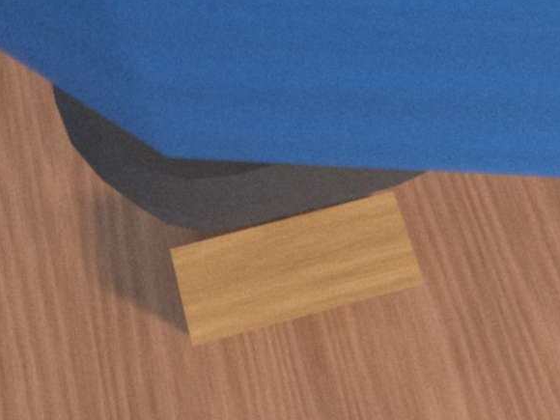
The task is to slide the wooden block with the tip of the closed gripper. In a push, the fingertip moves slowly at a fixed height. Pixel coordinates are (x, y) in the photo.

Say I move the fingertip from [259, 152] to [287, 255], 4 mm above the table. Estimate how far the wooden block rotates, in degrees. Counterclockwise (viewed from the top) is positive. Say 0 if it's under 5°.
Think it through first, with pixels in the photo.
In the photo, it goes mostly down.
The center of mass is at [292, 266].
The push's line passes through the center of mass.
Pushing down, through the center of mass, slides it with almost no turn.
Answer: 0
